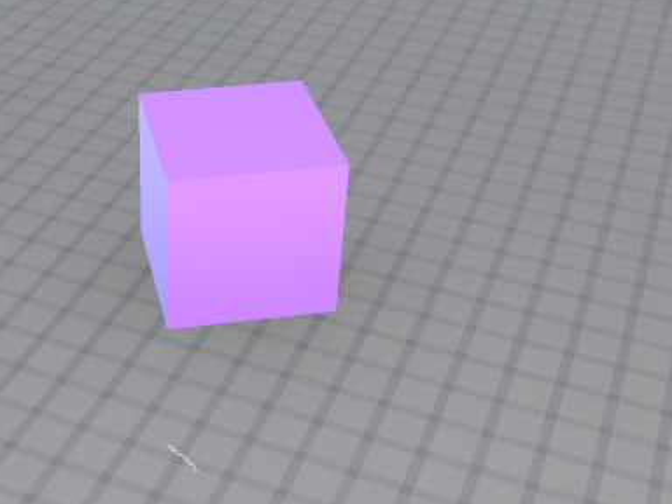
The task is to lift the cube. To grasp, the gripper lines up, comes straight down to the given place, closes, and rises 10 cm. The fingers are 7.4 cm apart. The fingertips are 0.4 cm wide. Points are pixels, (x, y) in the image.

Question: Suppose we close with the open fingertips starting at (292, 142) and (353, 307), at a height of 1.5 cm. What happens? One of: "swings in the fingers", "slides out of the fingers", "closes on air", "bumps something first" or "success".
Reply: success
